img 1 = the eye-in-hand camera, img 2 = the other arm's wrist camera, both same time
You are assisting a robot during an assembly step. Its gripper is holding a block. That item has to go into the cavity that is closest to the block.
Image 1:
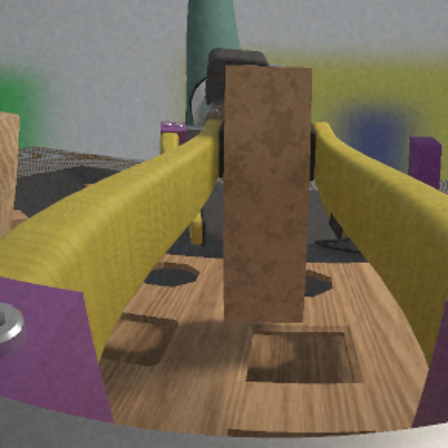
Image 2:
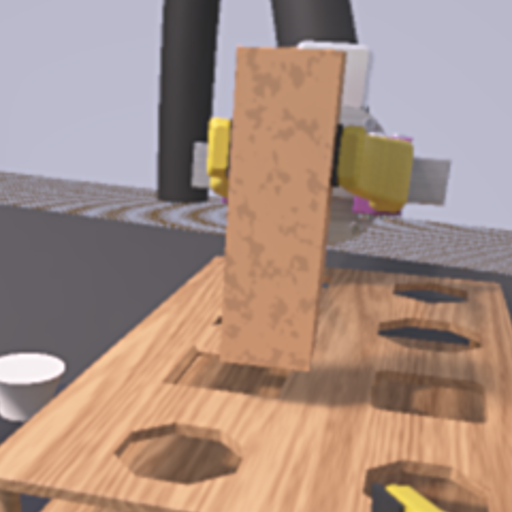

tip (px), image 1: (263, 305)
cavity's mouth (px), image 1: (299, 351)
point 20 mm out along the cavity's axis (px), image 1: (302, 294)
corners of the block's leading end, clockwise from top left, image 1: (230, 288), (298, 290), (303, 322), (223, 321)
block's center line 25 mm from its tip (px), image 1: (265, 231)
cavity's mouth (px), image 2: (235, 369)
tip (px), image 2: (269, 351)
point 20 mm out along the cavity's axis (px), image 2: (238, 302)
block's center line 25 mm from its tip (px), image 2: (277, 258)
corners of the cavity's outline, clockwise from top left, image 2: (199, 346), (294, 358), (276, 395), (170, 381)
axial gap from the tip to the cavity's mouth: 10.6 mm
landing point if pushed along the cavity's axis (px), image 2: (267, 388)
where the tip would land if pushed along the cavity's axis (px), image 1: (263, 333)
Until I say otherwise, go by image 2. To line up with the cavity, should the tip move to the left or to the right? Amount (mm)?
9.3 mm left
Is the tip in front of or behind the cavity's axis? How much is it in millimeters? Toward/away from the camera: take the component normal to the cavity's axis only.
12.6 mm in front
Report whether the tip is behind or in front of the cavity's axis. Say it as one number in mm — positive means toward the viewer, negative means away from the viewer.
12.6
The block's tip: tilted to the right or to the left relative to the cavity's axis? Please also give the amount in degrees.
0 degrees
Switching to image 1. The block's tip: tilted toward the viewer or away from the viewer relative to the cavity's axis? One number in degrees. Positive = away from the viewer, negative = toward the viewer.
1
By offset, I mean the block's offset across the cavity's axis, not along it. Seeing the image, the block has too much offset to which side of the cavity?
The left
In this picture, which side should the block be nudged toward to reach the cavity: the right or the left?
It should be nudged toward the right.
